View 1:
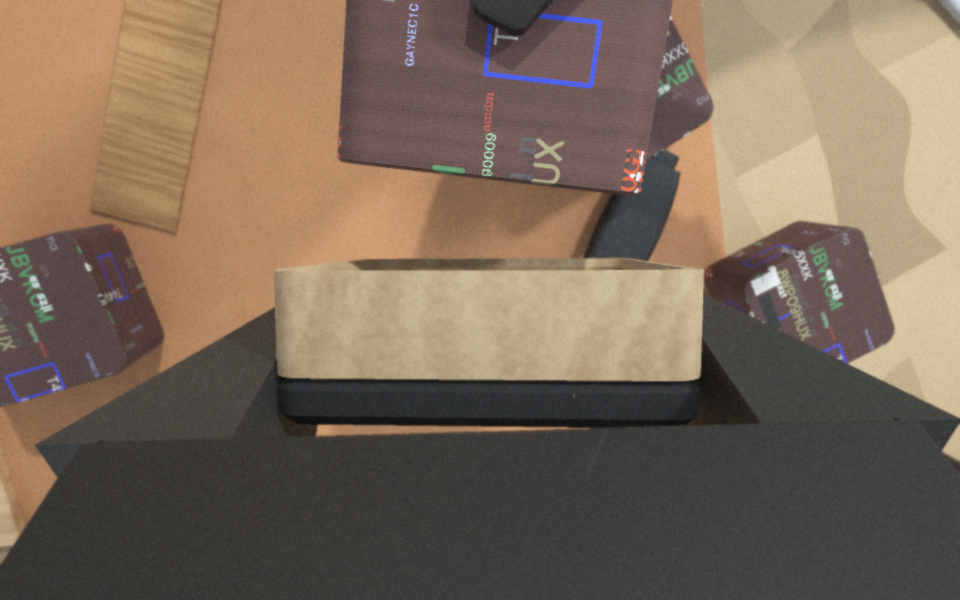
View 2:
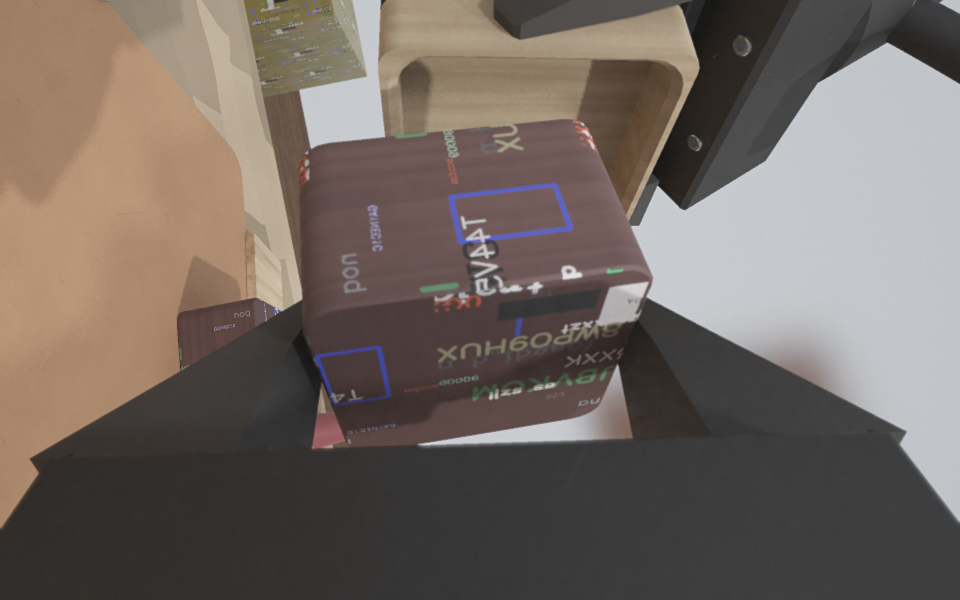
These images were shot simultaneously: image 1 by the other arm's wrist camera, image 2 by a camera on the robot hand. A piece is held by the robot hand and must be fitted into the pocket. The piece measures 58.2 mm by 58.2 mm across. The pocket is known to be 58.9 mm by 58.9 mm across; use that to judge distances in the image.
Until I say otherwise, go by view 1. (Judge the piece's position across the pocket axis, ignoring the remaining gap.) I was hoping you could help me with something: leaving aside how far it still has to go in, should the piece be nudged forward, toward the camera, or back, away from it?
forward

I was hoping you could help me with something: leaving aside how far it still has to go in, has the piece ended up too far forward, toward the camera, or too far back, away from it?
back

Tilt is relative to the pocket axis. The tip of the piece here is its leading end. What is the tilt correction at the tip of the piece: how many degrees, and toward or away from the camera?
8° toward the camera

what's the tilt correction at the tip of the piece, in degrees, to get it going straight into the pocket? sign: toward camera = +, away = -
+8°

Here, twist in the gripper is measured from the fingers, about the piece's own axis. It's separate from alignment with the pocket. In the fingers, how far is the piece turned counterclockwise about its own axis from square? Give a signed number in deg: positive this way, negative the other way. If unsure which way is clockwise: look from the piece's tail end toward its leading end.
-1

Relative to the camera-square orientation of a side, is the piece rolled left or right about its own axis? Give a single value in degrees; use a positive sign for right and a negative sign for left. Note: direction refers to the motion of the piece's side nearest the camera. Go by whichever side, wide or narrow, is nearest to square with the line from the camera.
-1

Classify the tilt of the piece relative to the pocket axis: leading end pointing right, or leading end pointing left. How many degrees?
Left, 7 degrees

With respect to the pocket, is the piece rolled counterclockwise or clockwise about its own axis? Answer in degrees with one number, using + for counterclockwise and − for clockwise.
1
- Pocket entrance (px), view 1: x=491, y=263
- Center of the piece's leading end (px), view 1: x=490, y=175
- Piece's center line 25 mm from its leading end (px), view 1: x=503, y=59
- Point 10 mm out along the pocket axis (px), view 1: x=491, y=212
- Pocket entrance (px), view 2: x=523, y=163
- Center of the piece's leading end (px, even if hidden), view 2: x=449, y=231
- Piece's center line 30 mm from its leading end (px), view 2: x=473, y=342
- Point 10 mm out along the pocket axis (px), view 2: x=527, y=196
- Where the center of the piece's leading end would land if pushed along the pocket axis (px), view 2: x=447, y=165
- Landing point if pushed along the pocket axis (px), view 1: x=490, y=260
